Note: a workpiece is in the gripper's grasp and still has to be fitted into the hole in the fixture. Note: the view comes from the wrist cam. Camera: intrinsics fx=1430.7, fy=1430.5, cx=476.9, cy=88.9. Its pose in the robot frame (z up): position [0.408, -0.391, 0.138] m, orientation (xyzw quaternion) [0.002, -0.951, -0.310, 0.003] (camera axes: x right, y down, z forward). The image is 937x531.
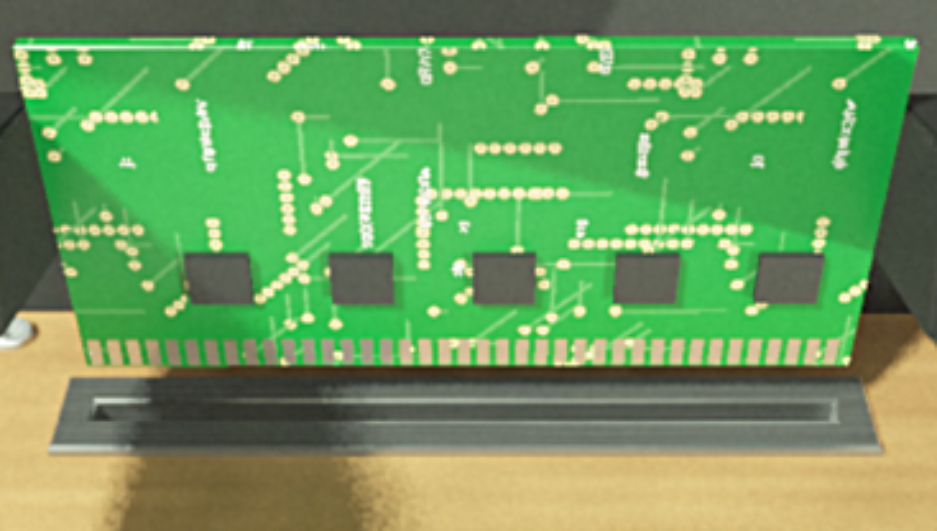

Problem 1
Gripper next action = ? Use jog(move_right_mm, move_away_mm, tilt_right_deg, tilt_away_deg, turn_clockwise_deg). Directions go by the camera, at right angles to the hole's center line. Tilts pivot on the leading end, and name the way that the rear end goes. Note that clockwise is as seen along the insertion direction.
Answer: jog(-0.2, 0.2, 0, 0, 0)
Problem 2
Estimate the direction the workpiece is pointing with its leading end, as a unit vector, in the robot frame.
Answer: [0.00, 1.00, 0.00]
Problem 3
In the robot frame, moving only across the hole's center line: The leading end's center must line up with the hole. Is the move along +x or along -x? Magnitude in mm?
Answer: +x, 0.2 mm
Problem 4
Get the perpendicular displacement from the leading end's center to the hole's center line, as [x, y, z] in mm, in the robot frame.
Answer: [0.2, 0.0, -0.2]
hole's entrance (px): (465, 410)
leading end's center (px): (467, 360)
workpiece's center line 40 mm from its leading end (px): (466, 46)
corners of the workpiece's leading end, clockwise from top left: (107, 355), (827, 354), (830, 365), (103, 367)
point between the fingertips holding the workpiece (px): (467, 168)
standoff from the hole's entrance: 7.8 mm
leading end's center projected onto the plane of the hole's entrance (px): (467, 411)
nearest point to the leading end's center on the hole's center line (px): (466, 359)
